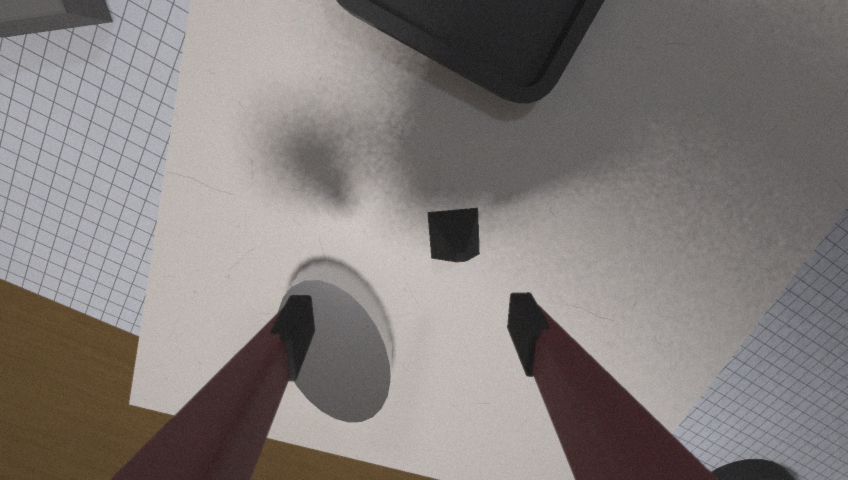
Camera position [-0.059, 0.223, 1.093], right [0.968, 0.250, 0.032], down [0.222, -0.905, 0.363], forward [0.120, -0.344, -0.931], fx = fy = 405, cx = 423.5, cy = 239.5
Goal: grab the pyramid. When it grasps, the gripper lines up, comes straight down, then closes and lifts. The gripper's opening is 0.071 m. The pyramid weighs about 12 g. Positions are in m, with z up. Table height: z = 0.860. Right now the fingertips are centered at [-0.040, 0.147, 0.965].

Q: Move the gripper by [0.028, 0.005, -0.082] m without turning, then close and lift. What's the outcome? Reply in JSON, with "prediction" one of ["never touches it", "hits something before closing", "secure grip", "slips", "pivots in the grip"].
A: {"prediction": "secure grip"}
